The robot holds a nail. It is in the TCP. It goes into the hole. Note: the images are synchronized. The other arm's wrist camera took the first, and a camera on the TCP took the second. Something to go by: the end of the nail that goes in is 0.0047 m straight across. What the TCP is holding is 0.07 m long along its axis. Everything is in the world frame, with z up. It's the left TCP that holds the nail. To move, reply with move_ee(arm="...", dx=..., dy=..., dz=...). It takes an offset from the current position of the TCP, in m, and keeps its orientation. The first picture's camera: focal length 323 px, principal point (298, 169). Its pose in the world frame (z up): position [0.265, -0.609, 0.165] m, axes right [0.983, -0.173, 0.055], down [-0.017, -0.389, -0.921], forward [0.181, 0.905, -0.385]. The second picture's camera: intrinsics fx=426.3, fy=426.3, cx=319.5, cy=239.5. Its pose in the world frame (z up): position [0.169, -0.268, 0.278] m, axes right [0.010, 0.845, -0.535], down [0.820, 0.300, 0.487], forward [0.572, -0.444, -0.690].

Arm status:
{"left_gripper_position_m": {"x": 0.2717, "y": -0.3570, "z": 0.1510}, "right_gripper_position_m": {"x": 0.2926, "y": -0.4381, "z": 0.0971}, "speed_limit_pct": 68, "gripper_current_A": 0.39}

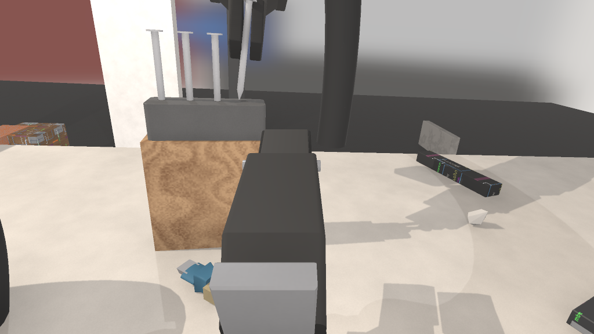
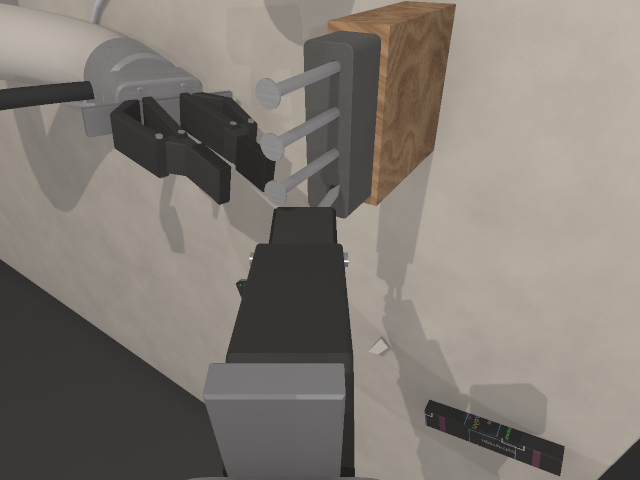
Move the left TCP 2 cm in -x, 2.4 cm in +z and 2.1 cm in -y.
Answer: move_ee(arm="left", dx=-0.0200, dy=-0.0210, dz=0.0240)
